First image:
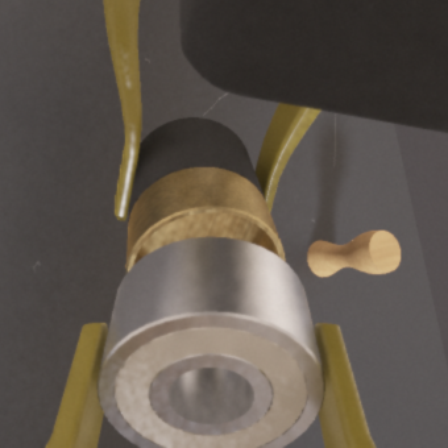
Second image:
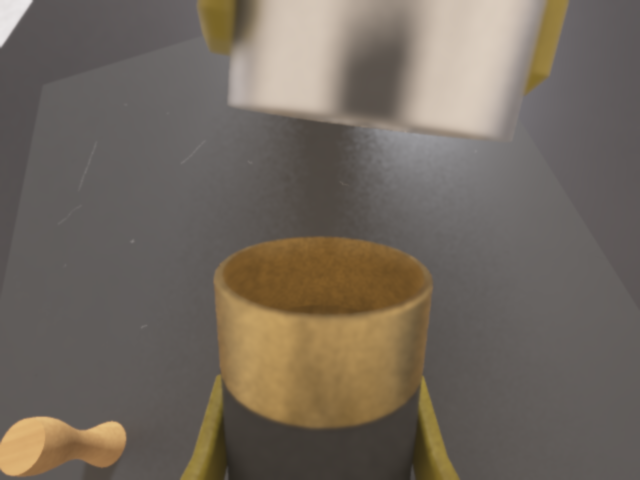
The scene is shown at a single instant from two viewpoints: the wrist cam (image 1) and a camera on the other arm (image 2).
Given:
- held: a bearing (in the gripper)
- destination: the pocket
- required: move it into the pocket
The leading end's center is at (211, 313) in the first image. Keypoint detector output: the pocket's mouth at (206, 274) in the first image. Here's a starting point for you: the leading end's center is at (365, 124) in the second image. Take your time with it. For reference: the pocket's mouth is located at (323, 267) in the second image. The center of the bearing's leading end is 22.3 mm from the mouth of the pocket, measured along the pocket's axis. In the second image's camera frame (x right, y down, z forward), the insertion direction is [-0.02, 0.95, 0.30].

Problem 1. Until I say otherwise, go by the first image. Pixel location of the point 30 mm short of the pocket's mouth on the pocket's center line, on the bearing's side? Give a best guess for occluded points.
(226, 403)
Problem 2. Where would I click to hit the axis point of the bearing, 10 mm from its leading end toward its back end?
(211, 366)
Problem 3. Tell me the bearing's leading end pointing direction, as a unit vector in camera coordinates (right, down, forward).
[0.00, -0.45, 0.89]
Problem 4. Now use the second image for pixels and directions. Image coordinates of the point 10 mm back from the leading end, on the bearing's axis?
(379, 29)
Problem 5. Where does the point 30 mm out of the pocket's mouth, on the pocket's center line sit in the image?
(327, 63)
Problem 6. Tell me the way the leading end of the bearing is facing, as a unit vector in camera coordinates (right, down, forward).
[-0.12, 0.96, 0.27]
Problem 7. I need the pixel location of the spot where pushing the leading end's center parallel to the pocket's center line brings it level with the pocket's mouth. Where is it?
(356, 298)
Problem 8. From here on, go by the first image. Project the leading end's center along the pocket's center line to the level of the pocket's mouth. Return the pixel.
(198, 229)
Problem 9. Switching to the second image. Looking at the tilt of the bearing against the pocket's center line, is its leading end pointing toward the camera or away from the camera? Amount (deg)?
Toward, 2 degrees
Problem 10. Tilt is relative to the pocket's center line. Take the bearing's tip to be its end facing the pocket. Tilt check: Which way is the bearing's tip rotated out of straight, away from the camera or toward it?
The tip is rotated 2° toward the camera.
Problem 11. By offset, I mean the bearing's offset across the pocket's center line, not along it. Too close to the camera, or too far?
Too close.
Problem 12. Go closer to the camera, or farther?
Farther.
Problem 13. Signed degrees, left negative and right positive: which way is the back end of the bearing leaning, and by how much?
+6°
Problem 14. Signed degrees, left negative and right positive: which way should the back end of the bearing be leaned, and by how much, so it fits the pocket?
-6°
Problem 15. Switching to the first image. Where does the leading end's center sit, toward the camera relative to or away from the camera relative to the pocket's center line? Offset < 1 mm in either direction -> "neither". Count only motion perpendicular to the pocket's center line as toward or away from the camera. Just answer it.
Toward
